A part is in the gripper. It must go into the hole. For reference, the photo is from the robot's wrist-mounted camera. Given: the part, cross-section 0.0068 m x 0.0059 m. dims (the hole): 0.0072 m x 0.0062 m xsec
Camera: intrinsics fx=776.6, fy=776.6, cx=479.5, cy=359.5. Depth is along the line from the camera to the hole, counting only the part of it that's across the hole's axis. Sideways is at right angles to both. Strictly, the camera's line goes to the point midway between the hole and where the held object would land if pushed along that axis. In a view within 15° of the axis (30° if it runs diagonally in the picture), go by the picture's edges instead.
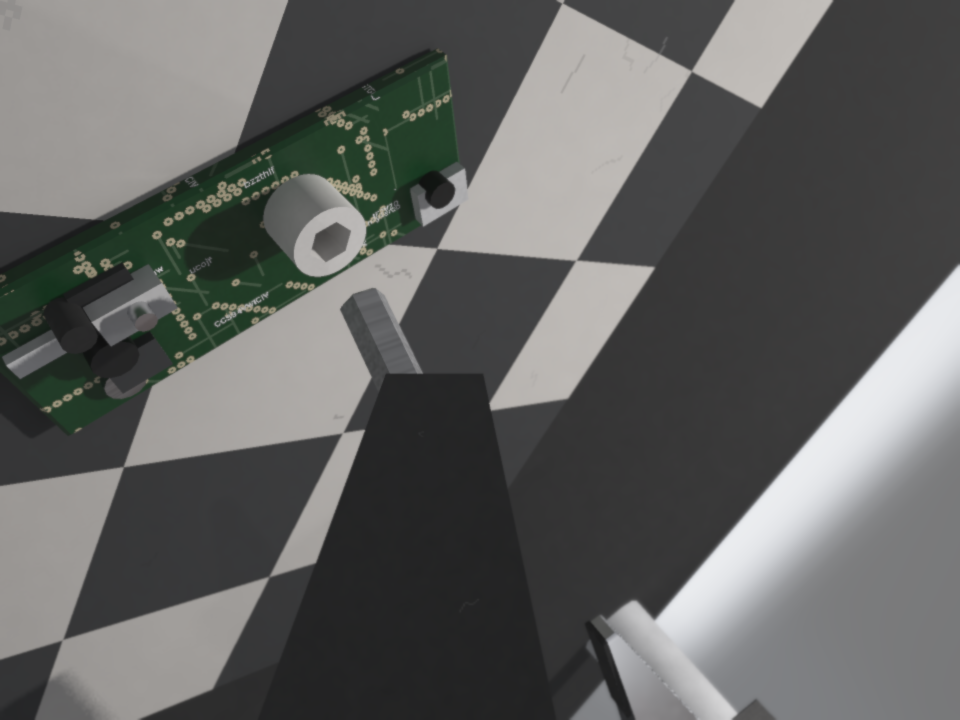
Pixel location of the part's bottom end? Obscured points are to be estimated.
[361, 299]
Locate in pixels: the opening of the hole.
[330, 242]
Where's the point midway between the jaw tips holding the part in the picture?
[437, 416]
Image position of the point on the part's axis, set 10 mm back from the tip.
[389, 359]
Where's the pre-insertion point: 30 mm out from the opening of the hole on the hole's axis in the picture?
[450, 370]
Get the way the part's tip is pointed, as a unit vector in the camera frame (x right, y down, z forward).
[-0.44, -0.85, 0.29]
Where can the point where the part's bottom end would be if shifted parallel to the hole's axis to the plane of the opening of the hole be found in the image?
[320, 254]
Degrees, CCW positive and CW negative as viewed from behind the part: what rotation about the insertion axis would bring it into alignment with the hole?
10°
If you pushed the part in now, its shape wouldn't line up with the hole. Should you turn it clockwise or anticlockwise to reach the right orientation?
Turn it anticlockwise.
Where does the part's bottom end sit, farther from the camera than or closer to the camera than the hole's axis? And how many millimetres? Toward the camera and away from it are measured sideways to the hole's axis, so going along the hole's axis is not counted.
0.4 mm farther
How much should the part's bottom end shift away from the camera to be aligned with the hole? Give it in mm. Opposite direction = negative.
-0.4
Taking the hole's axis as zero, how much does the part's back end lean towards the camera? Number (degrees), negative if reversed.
-12
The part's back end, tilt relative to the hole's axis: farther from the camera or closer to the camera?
farther
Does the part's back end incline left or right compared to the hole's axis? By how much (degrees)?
15° left
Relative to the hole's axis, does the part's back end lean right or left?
left
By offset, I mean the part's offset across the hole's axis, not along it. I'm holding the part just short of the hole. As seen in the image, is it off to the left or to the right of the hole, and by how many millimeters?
To the left, 2.4 mm
